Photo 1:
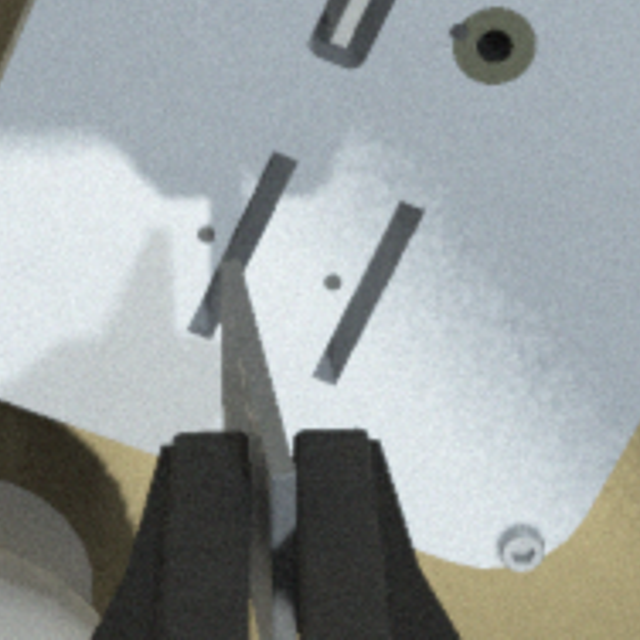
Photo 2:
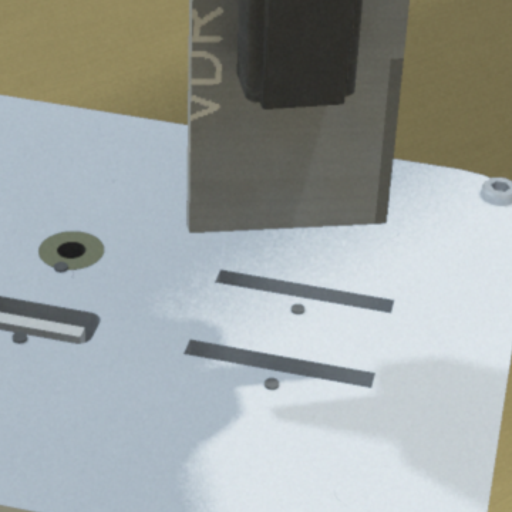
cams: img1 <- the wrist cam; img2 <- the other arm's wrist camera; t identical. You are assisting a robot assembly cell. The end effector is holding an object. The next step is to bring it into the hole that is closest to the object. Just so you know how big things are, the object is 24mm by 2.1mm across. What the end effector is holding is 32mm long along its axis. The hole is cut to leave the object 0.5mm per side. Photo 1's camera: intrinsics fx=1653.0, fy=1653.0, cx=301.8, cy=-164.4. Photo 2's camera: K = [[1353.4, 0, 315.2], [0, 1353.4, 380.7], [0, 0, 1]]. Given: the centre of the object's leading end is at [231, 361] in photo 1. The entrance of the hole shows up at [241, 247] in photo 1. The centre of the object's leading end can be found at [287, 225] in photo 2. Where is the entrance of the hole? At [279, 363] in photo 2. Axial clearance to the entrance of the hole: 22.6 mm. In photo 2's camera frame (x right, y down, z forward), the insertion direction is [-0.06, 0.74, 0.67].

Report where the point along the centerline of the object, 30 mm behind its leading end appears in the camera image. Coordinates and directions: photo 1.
[280, 577]
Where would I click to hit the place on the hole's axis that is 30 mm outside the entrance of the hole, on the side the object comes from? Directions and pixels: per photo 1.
[239, 407]
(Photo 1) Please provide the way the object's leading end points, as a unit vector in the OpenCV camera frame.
[-0.18, -0.31, 0.93]
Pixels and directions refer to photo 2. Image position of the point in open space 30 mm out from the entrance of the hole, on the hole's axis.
[290, 168]
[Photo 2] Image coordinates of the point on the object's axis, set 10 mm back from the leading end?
[292, 147]
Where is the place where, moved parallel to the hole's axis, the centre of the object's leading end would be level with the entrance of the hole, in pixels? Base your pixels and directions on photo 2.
[279, 367]
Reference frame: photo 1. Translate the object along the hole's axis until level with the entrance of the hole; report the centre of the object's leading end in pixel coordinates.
[234, 246]
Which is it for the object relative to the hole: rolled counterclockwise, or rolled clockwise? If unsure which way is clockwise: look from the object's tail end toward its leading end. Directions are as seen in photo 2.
Counterclockwise
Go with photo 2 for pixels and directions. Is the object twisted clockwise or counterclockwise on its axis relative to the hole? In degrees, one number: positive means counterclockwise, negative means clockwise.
+24
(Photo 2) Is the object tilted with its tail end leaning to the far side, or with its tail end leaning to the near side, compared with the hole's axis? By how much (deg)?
Far side, 9°
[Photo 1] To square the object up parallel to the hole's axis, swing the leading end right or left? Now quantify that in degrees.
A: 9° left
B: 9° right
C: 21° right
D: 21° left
B
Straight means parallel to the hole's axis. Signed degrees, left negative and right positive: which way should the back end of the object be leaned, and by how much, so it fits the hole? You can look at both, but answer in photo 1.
-9°
